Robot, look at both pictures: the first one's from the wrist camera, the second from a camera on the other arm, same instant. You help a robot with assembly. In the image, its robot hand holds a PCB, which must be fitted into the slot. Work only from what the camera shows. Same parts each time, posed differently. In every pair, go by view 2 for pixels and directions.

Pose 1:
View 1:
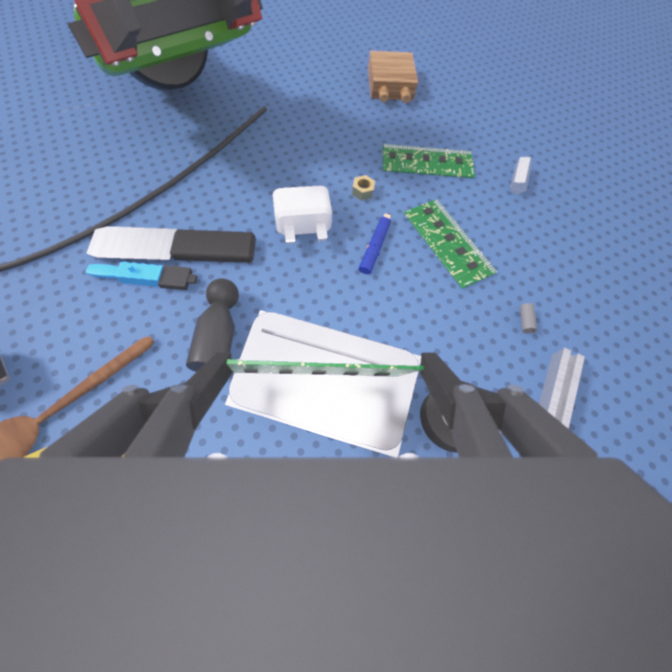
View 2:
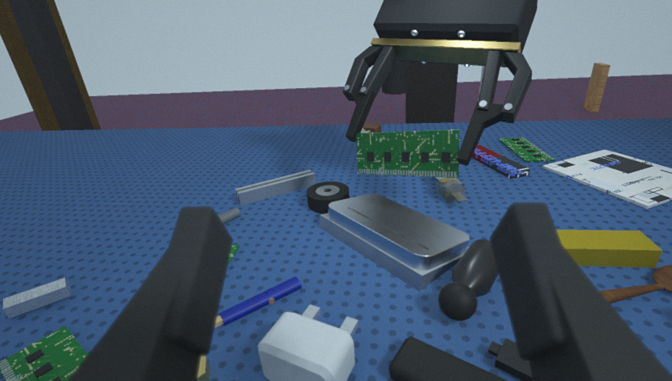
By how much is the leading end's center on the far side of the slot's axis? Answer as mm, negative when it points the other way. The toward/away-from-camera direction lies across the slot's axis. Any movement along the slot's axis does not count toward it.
17.5

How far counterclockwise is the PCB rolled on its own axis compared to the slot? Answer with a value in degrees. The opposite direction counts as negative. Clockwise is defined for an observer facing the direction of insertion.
17

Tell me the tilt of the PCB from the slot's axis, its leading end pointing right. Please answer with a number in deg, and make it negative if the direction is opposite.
9
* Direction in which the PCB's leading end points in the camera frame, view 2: [0.06, 0.98, 0.19]

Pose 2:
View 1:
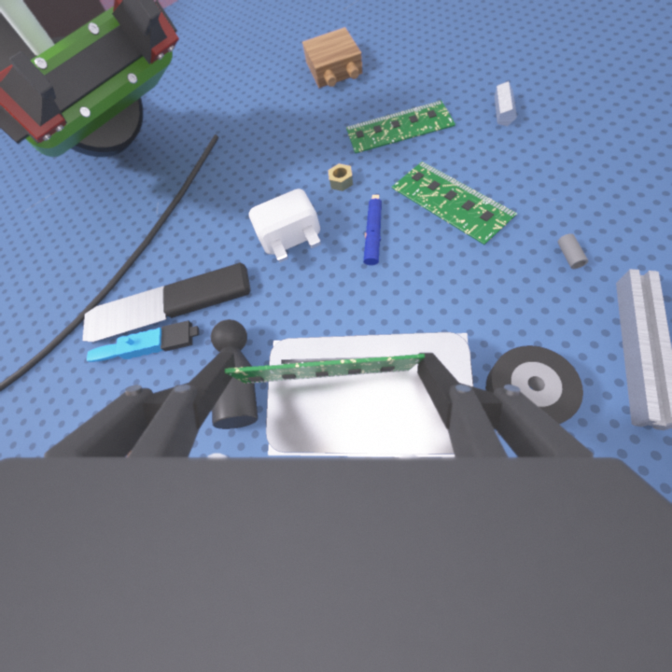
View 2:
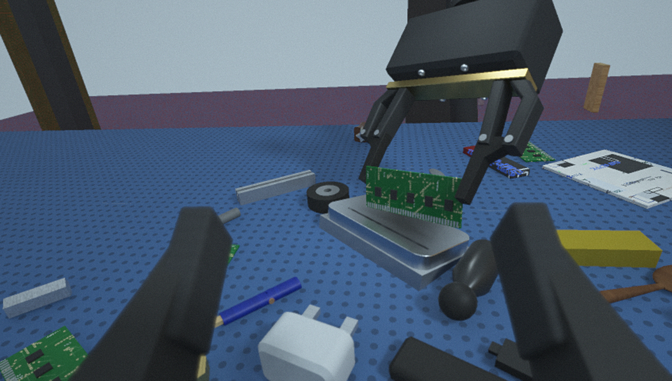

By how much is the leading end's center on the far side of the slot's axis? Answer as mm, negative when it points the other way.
-0.5

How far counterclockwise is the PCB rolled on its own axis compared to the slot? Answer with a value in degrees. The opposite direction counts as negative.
4

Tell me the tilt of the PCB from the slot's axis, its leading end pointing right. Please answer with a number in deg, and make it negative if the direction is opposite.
7
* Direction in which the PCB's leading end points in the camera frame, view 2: [0.02, 0.97, 0.22]

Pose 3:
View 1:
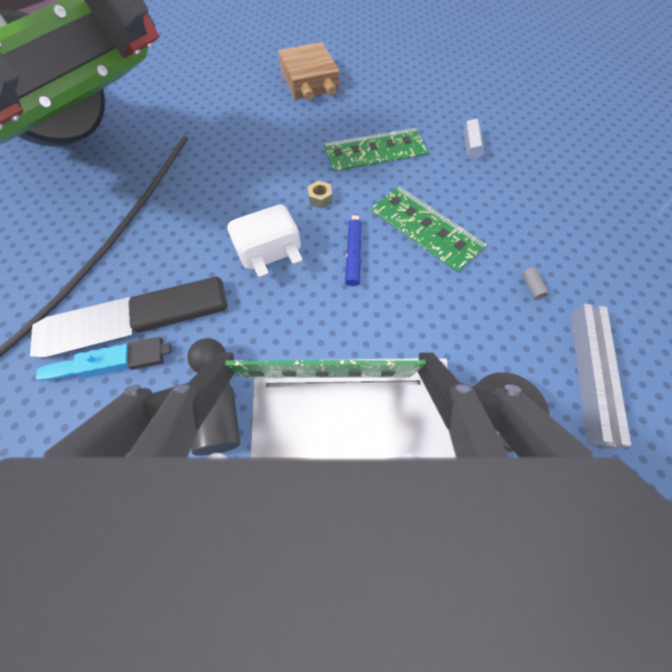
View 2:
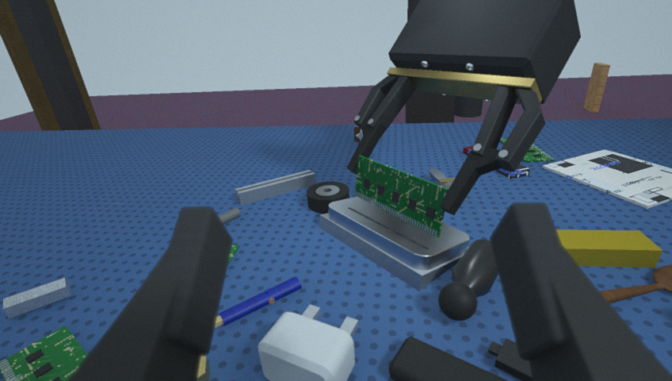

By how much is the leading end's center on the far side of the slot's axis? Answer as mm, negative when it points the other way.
-6.1

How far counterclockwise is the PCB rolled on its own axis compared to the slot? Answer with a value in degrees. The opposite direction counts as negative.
-1

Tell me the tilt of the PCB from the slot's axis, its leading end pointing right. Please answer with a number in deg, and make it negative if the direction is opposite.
0
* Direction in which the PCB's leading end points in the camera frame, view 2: [-0.07, 0.93, 0.36]

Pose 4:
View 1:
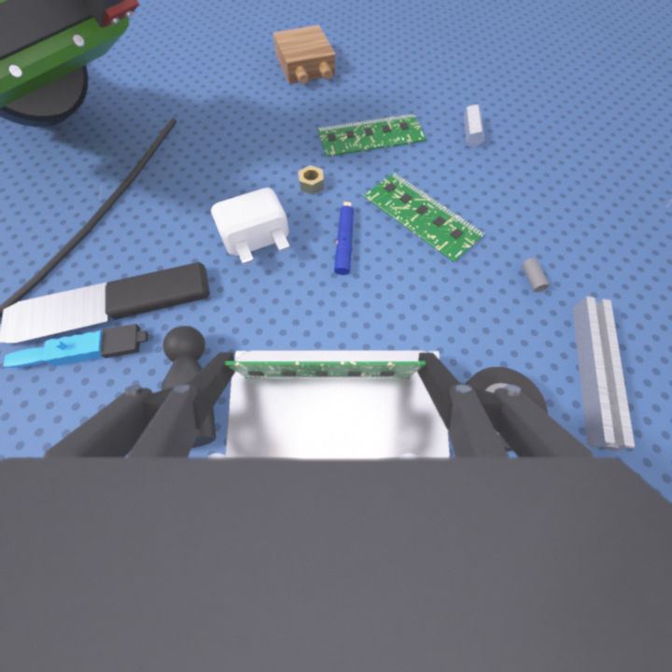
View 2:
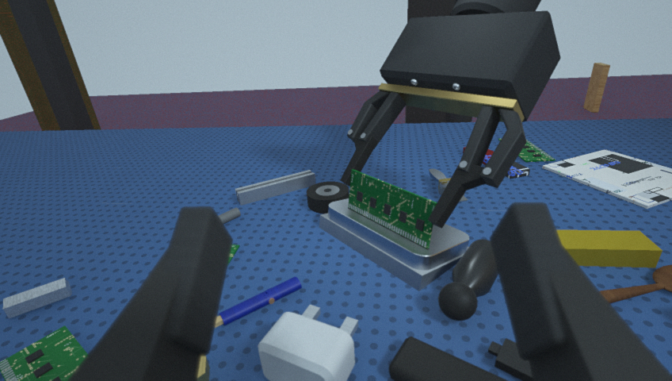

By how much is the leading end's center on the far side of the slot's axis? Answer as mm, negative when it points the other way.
0.0

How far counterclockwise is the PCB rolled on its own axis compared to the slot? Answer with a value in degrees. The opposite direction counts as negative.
0

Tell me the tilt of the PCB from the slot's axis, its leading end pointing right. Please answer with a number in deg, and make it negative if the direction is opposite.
0
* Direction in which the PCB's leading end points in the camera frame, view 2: [-0.08, 0.94, 0.33]
